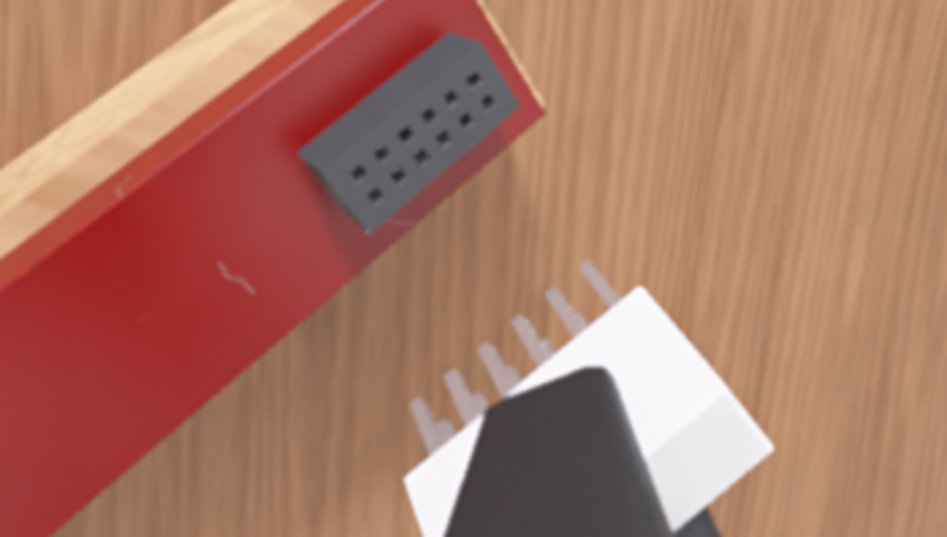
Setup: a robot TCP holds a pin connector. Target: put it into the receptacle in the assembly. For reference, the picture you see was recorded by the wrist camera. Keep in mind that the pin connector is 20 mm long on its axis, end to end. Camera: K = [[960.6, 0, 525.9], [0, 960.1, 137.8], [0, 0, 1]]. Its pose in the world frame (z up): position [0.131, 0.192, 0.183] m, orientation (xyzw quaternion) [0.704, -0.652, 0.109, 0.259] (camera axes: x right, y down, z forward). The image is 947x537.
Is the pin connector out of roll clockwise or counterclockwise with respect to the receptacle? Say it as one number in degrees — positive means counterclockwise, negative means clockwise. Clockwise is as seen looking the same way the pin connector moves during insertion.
+6
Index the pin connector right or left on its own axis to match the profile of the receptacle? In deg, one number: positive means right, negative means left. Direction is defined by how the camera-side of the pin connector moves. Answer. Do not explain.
+6
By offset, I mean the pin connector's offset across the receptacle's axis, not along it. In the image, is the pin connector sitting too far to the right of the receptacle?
No
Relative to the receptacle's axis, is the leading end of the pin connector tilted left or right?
Right
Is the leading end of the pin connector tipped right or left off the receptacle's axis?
Right
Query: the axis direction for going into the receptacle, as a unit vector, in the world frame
[0.00, 0.00, -1.00]
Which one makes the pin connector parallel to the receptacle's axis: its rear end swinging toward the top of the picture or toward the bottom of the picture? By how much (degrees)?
Up, 10°
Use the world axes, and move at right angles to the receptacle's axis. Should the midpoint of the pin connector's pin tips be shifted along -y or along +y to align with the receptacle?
-y
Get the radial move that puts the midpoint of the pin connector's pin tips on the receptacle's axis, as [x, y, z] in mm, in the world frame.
[9.3, -7.5, 0.0]
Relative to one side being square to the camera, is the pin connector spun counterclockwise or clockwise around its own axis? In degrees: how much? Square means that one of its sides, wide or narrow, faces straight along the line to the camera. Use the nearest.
Counterclockwise, 10°
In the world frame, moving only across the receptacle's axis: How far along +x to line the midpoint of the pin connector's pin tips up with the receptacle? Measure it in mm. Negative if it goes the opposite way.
+9.3
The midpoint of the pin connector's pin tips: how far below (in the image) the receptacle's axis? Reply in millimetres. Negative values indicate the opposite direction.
+8.1
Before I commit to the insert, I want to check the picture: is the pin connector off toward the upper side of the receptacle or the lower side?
It's off toward the lower side in the picture.
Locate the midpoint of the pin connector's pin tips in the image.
[514, 347]
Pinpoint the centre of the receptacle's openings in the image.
[425, 137]
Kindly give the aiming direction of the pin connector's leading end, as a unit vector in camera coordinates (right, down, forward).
[-0.35, -0.40, 0.85]
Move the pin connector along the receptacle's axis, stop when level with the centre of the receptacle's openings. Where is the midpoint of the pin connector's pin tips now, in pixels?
[357, 214]
